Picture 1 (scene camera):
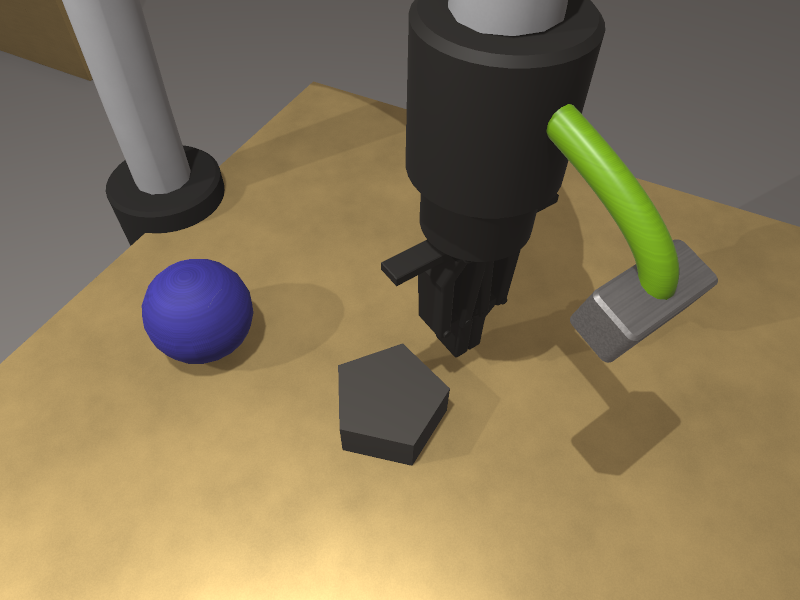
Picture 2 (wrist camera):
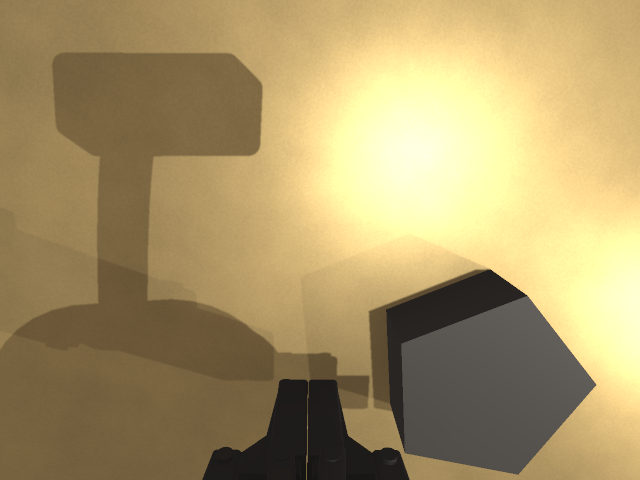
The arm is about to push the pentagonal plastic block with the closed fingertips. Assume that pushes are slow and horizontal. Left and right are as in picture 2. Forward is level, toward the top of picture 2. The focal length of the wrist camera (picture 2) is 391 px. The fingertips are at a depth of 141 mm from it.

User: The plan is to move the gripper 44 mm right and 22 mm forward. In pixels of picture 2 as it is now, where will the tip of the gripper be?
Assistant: [432, 347]

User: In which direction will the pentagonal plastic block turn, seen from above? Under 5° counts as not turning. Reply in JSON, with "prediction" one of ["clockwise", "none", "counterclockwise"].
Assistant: {"prediction": "clockwise"}
